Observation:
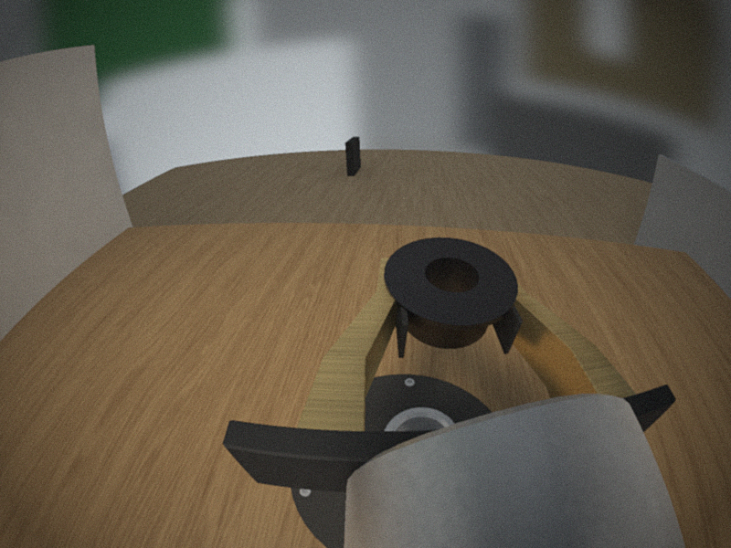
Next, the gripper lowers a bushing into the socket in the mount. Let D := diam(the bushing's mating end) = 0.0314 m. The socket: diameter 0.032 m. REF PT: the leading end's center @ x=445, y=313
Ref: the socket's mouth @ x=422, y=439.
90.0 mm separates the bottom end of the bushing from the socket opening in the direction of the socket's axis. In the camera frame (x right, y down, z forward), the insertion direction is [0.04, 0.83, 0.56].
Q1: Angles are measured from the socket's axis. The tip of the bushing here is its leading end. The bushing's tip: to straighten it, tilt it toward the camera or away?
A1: Toward, by 5°.
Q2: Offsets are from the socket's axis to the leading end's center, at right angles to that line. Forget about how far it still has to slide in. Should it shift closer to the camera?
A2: Yes
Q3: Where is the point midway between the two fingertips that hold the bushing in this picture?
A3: x=441, y=275
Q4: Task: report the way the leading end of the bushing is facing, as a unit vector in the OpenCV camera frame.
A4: [0.04, 0.78, 0.63]
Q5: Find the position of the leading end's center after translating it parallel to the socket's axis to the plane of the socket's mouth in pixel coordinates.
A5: x=421, y=433
